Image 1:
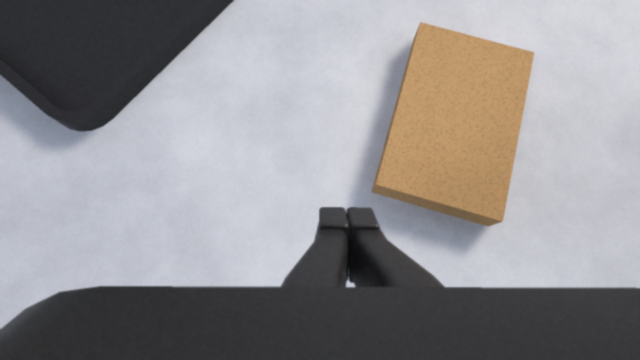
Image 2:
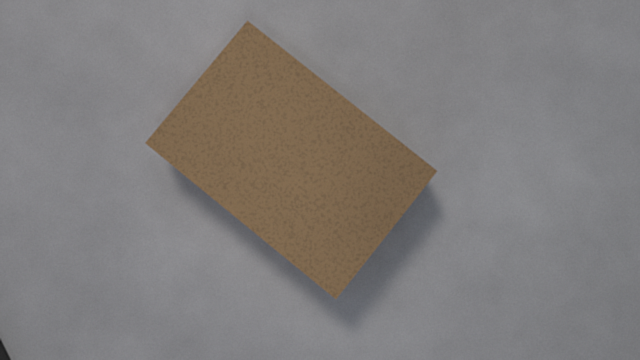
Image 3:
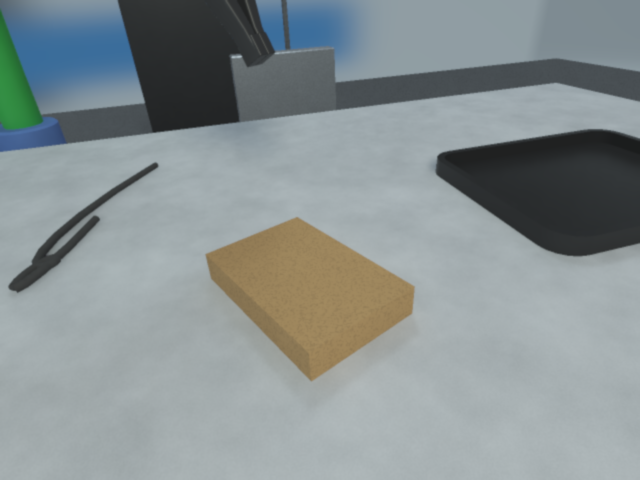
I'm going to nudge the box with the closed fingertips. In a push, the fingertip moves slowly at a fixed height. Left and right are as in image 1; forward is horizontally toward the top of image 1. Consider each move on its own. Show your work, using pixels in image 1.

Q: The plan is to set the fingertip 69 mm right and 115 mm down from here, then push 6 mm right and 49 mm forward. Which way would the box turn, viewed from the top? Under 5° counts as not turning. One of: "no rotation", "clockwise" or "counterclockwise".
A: Center of mass: [453, 121]
Path: [447, 259] to [451, 179]
The line of the push goes through the center of mass.
That leaves almost no lever to turn it.
Answer: no rotation

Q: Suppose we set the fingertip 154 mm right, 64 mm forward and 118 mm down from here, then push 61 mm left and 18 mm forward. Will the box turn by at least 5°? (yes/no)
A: Center of mass: [453, 121]
Path: [570, 157] to [473, 130]
Looking along the push, its line passes 2 mm left of the center of mass.
That leaves almost no lever to turn it.
Answer: no
